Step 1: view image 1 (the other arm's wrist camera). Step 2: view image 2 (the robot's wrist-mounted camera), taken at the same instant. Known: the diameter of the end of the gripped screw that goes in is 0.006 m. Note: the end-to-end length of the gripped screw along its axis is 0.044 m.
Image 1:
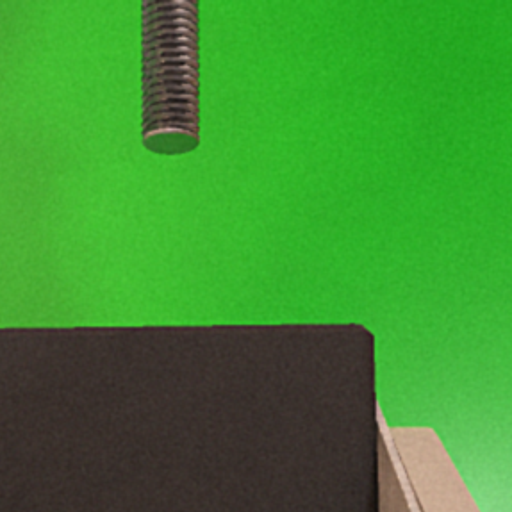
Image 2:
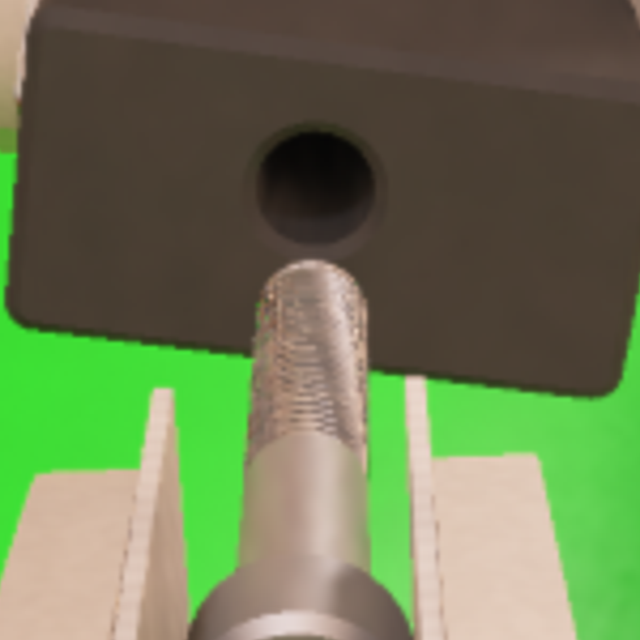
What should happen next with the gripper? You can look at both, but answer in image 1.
It's lined up and straight, so slide it straight in.
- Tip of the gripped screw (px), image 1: (170, 143)
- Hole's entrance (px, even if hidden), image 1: (172, 346)
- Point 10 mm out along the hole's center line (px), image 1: (171, 246)
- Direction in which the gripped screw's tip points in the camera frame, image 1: [0.01, 0.99, -0.11]
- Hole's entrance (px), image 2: (315, 193)
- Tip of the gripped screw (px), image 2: (312, 310)
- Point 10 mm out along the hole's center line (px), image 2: (313, 248)
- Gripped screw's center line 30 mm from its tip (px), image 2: (303, 558)
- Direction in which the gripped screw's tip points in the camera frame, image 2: [0.00, -0.43, 0.90]
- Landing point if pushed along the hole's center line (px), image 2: (315, 189)
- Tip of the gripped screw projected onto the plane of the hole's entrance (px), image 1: (172, 345)
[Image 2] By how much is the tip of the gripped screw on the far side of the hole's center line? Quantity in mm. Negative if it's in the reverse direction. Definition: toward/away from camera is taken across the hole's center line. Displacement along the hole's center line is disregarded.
-0.2
